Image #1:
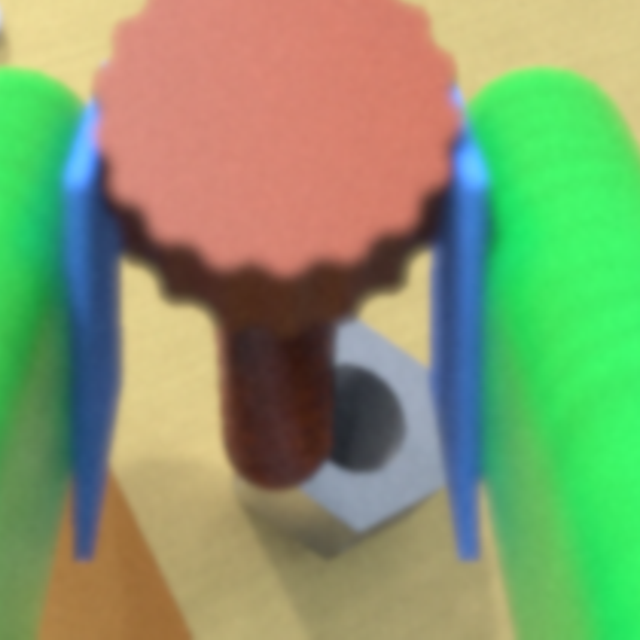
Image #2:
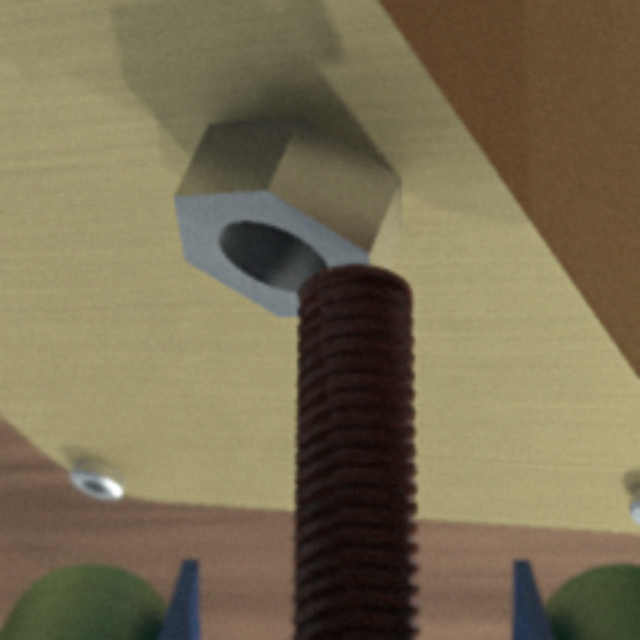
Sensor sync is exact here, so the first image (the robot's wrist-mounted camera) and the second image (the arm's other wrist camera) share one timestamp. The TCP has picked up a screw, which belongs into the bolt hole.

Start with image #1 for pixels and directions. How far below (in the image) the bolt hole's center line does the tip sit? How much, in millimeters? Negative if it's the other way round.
+3.5

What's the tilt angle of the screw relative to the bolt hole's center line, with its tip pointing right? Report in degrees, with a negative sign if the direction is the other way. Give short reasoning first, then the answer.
Tip at [276, 438]
30 mm back along its center line: [276, 249]
If it were straight, that would be at [444, 254]
The difference has a component of 160.1 px left
At about 15.98 px/mm, that's 160.1 / 15.98 = 10.0 mm
Its rear end leans asin(10.0 / 30) = 19° that way, so its tip points right
Final answer: +19
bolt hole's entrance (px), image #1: [354, 417]
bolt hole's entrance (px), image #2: [273, 257]
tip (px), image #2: [355, 292]
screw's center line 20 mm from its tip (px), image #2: [355, 570]
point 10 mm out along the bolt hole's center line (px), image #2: [221, 376]
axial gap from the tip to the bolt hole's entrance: 2.8 mm
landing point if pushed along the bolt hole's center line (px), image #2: [369, 259]
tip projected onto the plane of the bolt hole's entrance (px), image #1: [263, 452]
